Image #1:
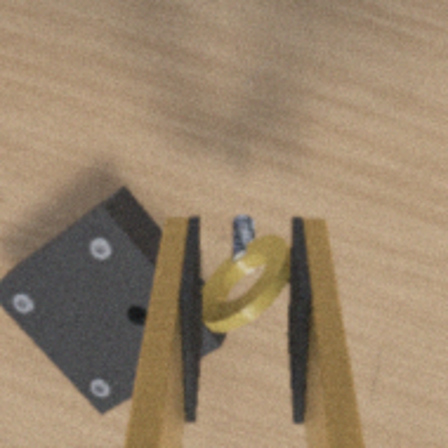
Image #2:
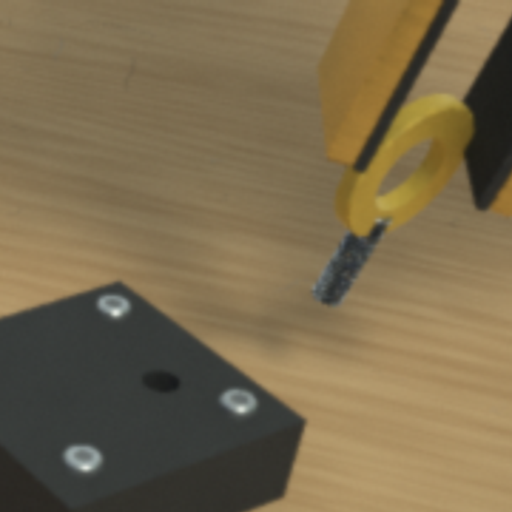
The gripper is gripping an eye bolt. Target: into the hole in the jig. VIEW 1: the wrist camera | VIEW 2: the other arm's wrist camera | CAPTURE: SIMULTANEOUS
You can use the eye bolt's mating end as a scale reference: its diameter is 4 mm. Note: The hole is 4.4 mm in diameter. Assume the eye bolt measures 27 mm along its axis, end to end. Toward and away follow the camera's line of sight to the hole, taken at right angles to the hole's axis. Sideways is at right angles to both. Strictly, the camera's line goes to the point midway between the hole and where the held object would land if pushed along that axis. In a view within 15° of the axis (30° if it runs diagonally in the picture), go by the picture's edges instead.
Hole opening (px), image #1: [137, 315]
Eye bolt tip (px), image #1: [243, 223]
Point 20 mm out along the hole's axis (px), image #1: [97, 377]
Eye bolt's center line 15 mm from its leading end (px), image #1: [245, 270]
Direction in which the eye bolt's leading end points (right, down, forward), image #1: [-0.02, -0.52, 0.85]
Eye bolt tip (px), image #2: [325, 297]
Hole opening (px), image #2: [161, 381]
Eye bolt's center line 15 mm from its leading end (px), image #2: [388, 193]
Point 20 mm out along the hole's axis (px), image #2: [194, 218]
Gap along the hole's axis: 0.5 mm
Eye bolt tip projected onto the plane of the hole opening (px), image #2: [324, 301]
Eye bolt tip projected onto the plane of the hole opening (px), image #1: [244, 222]
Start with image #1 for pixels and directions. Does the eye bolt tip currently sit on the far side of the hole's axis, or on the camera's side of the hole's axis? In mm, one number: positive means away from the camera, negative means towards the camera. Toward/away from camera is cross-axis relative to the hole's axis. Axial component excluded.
-28.4
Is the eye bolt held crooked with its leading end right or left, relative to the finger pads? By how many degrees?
1° left
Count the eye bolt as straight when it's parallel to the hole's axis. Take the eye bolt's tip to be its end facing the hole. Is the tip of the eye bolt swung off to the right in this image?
No.
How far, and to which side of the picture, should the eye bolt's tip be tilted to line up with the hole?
14° to the right
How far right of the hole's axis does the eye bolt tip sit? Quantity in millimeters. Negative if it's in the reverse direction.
7.9
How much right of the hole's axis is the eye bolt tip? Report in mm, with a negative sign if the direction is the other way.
7.9
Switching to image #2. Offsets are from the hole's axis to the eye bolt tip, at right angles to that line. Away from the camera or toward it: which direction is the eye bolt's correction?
Toward the camera.
